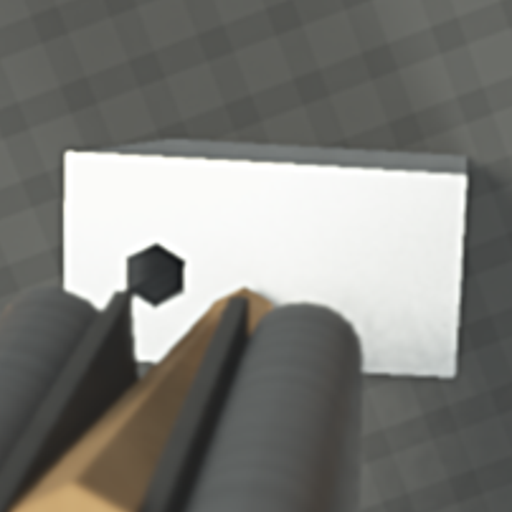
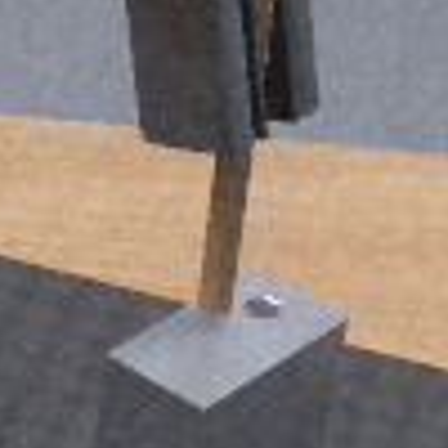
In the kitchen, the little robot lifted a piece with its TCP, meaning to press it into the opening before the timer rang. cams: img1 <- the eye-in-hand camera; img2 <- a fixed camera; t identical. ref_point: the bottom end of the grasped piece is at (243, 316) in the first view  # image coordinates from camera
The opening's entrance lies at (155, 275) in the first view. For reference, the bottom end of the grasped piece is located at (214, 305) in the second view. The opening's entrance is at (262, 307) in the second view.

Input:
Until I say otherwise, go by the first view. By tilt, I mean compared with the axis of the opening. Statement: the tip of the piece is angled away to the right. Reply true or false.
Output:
false
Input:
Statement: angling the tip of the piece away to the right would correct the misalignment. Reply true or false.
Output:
true
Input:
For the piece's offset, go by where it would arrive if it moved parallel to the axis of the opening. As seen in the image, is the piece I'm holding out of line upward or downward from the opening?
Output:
downward
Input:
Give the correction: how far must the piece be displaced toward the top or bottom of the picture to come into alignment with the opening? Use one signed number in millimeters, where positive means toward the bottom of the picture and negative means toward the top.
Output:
-4 mm
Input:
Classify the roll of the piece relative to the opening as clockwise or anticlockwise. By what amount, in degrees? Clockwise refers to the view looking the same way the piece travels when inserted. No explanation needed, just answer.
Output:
0°
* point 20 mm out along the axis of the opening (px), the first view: (106, 302)
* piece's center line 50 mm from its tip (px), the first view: (156, 433)
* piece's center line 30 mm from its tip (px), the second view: (232, 173)
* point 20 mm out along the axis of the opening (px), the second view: (277, 219)
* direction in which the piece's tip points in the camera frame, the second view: [-0.05, 0.76, 0.65]
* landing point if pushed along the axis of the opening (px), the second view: (212, 319)
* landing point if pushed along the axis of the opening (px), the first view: (248, 312)
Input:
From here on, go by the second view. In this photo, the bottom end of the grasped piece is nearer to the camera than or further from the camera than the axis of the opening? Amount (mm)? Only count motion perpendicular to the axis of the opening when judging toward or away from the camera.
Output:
nearer, 7 mm
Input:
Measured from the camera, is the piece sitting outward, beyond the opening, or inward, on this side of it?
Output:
Inward
